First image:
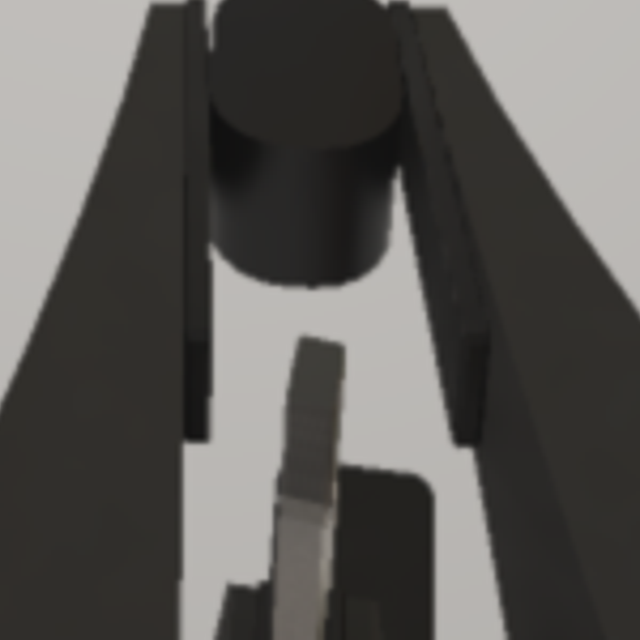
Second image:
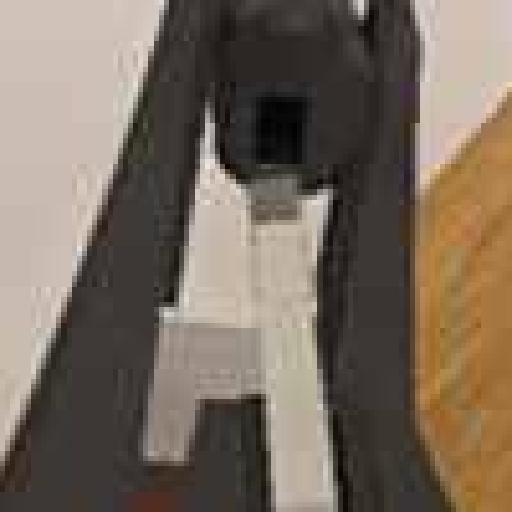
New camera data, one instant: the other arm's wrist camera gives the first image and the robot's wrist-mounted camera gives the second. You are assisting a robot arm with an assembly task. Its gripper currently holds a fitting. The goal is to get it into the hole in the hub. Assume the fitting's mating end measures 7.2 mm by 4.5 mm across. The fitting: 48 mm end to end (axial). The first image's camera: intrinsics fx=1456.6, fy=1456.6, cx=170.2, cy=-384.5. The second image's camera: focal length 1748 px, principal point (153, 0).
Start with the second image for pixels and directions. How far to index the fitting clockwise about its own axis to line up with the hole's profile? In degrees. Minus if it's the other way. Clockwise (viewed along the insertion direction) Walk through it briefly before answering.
Across its tip, its midline runs from (250, 213) to (300, 209)
Matched to the hole, that would run from (250, 209) to (300, 213)
So it's rolled about 11° counterclockwise
=> +11

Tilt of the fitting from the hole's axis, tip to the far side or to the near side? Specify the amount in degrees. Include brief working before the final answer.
Tip at (275, 211)
30 mm back along its center line: (295, 407)
If it were straight, that would be at (295, 401)
The difference has a component of 6.5 px to the far side
At about 11.37 px/mm, that's 6.5 / 11.37 = 0.6 mm
Its tail end leans asin(0.6 / 30) = 1° that way, so its tip points to the near side
=> Near side, 1°
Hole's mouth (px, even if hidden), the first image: (308, 227)
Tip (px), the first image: (316, 370)
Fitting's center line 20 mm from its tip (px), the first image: (307, 526)
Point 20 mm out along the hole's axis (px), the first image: (300, 396)
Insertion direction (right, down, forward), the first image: [0.00, -0.92, -0.40]
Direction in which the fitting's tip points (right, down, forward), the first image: [0.00, -0.93, -0.38]
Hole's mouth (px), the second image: (279, 133)
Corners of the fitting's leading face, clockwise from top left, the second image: (246, 178), (296, 173), (303, 243), (254, 248)
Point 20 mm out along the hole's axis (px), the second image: (291, 230)
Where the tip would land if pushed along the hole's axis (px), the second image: (266, 132)
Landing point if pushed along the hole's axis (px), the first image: (324, 227)
